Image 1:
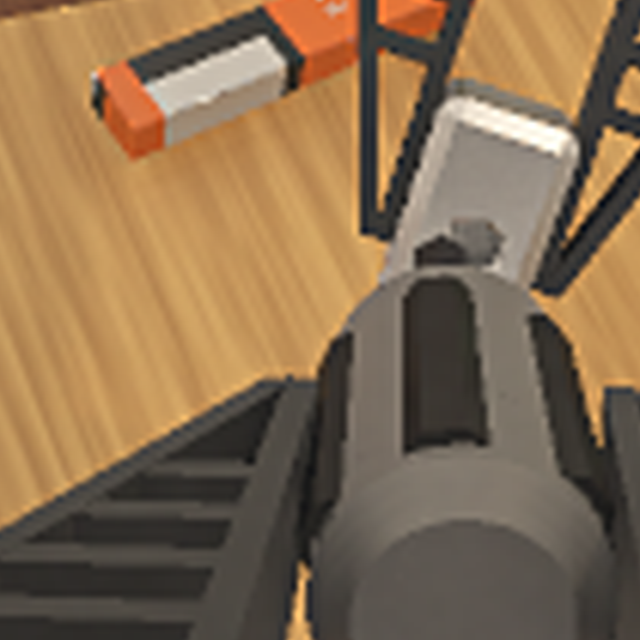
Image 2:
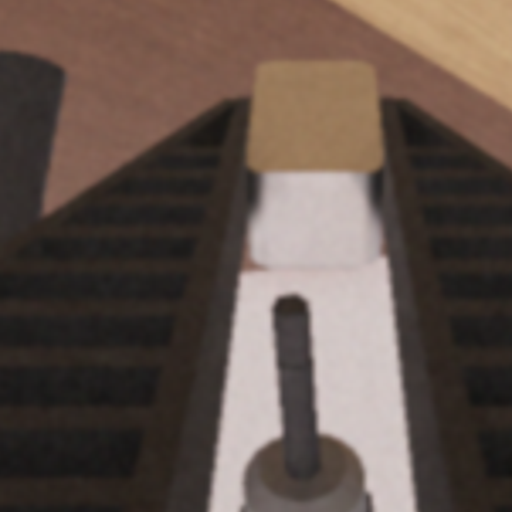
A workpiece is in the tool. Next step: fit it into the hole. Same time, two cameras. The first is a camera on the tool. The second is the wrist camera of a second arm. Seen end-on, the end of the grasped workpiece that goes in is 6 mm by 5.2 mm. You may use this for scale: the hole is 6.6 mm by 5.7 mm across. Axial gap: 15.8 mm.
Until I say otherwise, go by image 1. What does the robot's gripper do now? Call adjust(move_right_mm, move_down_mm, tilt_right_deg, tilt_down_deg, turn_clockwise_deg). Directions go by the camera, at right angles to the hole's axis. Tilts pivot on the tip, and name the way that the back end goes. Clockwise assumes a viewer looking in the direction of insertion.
adjust(3.4, 2.7, -2, -1, 17)
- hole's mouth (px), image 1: x=474, y=247
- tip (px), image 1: x=439, y=260
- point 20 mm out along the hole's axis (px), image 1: x=472, y=296
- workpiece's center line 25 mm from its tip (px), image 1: x=444, y=334
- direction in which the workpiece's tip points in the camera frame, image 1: [-0.04, -0.33, 0.94]
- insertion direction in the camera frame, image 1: [0.00, -0.31, 0.95]
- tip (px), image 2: x=290, y=303
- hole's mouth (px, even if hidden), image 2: x=318, y=207
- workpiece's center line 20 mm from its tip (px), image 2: x=298, y=403
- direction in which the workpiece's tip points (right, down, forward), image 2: [-0.05, -0.86, -0.50]
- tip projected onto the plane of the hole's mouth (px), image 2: x=288, y=214
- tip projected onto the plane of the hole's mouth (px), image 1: x=443, y=223
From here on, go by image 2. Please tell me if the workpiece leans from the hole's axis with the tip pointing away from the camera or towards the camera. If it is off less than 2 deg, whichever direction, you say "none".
none
